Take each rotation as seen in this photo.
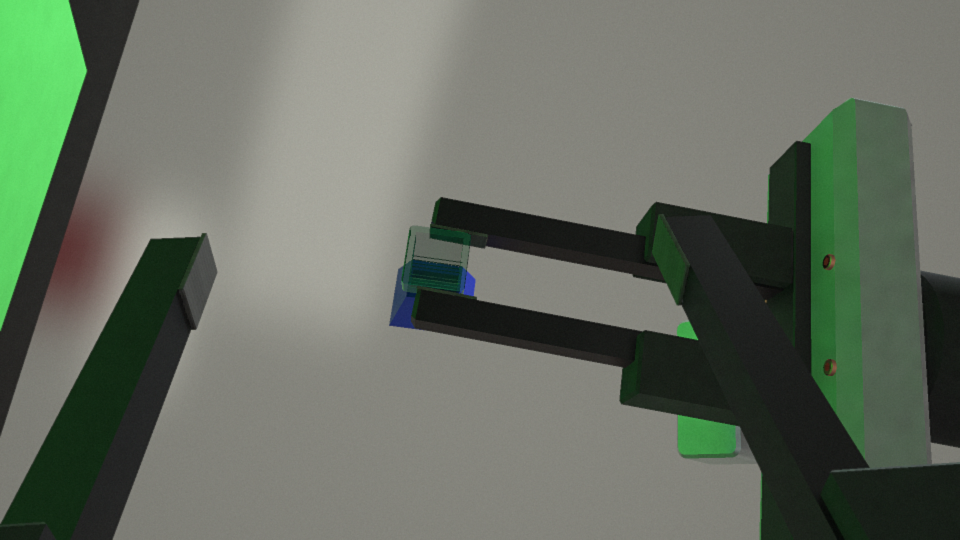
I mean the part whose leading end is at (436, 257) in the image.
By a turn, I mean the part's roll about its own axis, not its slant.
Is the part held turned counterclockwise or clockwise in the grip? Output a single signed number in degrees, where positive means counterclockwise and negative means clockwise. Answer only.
3
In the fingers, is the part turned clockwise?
no
